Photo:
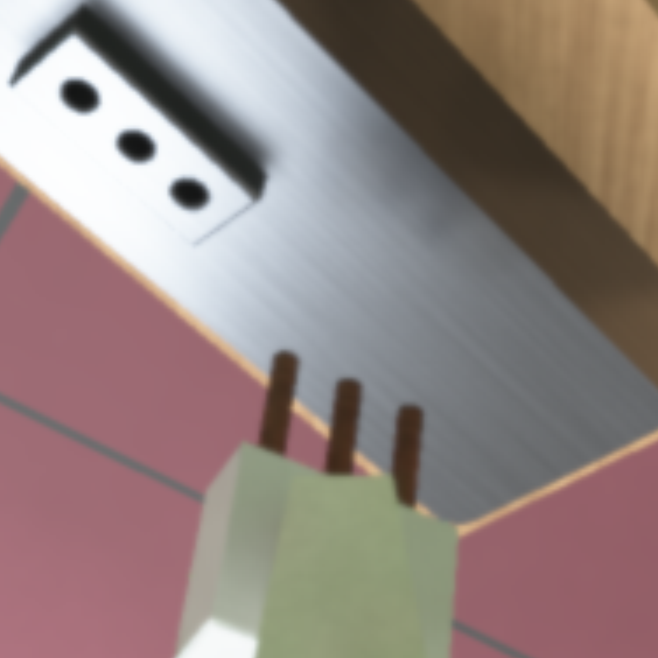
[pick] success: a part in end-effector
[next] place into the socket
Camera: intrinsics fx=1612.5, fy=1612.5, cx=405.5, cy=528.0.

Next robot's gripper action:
Swing the part's rear end 2° to the left and 3° toward the viewer, pivoting on its leading end. Roll it 19° clockwise, as seen from its rear end. Shift the part 18.7 mm to the left and 9.9 mm toward the viewer. Then push it straight in.
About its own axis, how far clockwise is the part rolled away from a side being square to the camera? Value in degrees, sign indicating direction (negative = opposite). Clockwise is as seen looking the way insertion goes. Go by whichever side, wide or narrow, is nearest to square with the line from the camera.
22
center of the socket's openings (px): [135, 146]
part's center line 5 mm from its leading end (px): [342, 439]
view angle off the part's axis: 48°
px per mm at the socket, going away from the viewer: 11.6
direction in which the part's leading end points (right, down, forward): [0.07, -0.79, 0.61]
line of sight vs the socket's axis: 39°
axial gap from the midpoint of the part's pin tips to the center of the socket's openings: 7.3 mm
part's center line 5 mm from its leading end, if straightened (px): [340, 436]
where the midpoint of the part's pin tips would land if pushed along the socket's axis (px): [361, 319]
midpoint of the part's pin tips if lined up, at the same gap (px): [112, 211]
